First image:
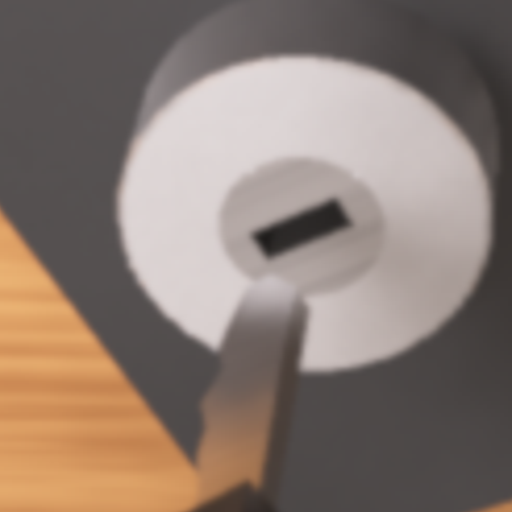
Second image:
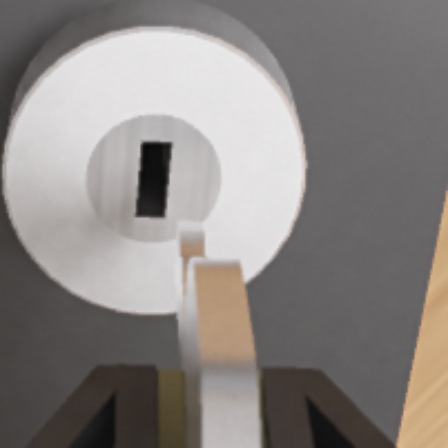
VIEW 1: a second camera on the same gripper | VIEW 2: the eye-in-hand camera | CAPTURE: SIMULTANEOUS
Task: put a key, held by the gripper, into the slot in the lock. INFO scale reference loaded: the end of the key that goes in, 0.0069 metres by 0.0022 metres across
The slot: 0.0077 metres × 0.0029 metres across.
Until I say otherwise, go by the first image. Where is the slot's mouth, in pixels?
(301, 229)

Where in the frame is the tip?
(266, 290)

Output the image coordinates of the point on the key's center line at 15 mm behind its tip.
(239, 427)

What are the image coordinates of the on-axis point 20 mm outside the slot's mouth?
(269, 398)

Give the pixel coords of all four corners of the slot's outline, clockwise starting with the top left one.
(248, 232), (336, 195), (354, 225), (267, 261)

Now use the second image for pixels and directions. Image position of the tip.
(188, 232)

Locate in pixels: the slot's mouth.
(153, 179)

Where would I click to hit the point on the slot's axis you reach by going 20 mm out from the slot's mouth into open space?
(156, 268)

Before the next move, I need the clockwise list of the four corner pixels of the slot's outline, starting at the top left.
(141, 139), (172, 141), (165, 218), (135, 216)

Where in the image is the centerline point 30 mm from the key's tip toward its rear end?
(201, 397)

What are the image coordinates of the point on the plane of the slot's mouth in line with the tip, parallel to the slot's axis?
(184, 184)

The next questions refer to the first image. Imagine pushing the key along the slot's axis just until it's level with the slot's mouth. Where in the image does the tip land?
(285, 198)

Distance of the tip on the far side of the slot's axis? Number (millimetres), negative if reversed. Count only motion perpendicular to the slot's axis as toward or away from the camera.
-2

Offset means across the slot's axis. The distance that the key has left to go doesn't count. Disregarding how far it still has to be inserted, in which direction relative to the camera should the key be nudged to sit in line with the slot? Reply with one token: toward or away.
away

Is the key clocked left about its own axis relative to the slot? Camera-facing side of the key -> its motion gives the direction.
yes

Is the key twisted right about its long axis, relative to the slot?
no

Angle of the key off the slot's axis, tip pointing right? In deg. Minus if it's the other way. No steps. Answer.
0

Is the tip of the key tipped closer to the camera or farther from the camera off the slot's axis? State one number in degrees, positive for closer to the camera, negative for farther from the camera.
0

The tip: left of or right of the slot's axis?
left
